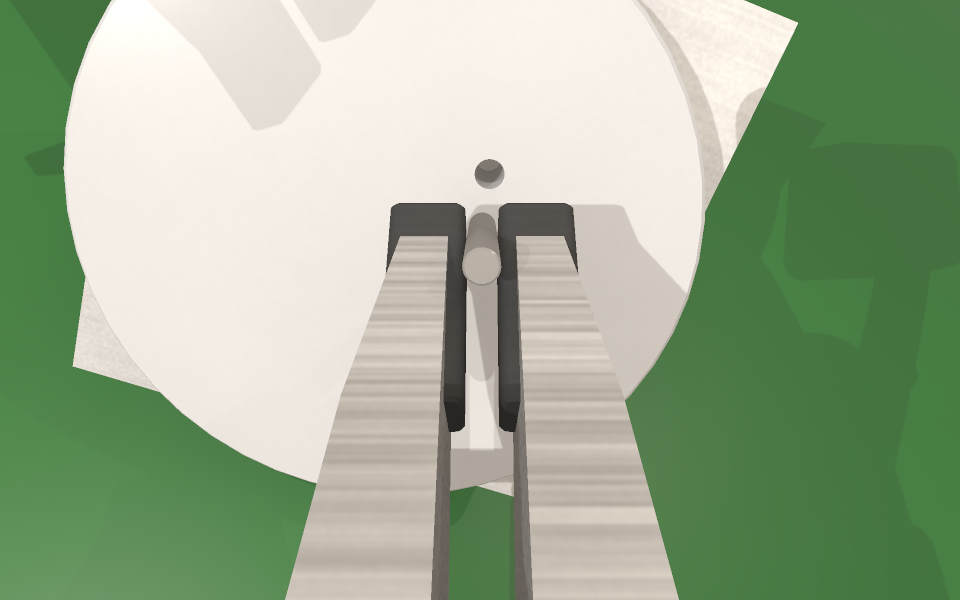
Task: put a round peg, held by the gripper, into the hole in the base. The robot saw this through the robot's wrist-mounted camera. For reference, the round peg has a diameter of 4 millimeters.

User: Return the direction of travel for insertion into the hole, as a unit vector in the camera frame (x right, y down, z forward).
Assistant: [0.00, -0.36, 0.93]
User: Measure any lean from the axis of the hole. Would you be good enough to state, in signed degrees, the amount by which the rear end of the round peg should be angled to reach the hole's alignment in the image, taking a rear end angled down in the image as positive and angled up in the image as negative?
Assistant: +7°
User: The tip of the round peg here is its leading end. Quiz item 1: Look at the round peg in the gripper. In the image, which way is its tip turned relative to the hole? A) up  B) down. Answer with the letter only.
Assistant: B
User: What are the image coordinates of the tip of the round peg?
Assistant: (482, 225)
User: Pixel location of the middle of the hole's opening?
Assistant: (489, 174)
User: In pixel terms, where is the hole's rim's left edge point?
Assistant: (474, 174)
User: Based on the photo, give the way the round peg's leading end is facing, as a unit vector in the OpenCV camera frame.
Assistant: [0.00, -0.24, 0.97]
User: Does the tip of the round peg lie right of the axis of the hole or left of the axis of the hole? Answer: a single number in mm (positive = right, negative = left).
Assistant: -1.1
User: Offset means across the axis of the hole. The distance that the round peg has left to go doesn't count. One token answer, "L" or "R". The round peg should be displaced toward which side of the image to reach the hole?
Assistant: R
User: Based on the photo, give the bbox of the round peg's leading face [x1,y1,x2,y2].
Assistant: [468, 212, 495, 239]
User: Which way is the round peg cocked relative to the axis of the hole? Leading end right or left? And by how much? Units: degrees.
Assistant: 0°
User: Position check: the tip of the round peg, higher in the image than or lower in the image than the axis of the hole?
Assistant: lower
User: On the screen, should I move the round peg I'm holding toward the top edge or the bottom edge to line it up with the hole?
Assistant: top
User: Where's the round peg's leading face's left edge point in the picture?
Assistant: (468, 225)
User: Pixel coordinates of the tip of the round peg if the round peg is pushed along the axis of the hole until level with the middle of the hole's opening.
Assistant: (482, 225)
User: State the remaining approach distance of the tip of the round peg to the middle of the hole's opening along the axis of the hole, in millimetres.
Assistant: Can't tell exactly from nearly end-on: probably 0 to 8 mm. A look from the side would help.
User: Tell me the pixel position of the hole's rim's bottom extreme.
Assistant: (489, 189)
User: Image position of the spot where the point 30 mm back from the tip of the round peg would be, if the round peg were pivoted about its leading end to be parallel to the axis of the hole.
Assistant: (482, 298)
